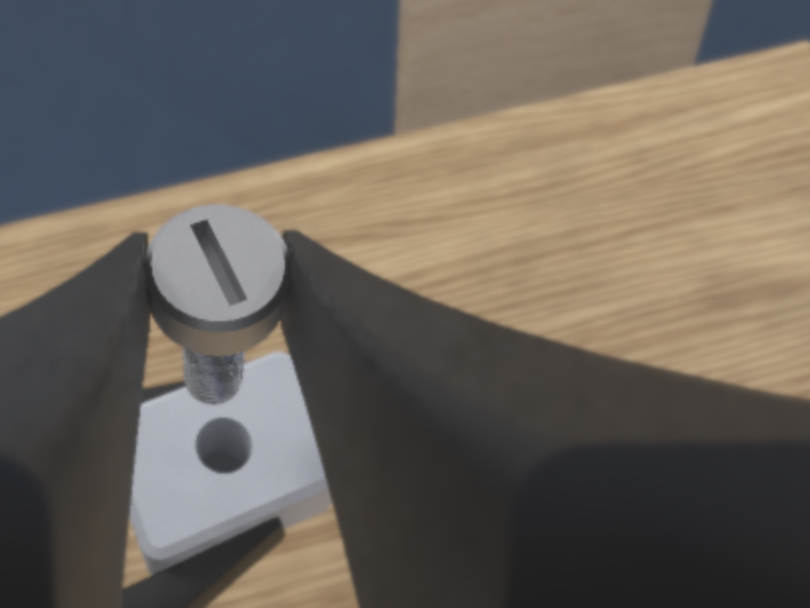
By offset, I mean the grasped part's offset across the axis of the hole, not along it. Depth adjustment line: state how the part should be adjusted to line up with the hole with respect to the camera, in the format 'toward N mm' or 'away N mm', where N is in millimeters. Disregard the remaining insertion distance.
toward 4 mm
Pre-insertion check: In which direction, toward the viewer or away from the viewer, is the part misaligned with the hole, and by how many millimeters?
Away from the viewer, 4 mm
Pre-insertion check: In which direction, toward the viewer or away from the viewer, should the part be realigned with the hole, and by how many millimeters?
Toward the viewer, 4 mm
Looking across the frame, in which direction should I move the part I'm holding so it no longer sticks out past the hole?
To the right.
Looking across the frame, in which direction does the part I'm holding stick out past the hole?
To the left.
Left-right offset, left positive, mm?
3 mm
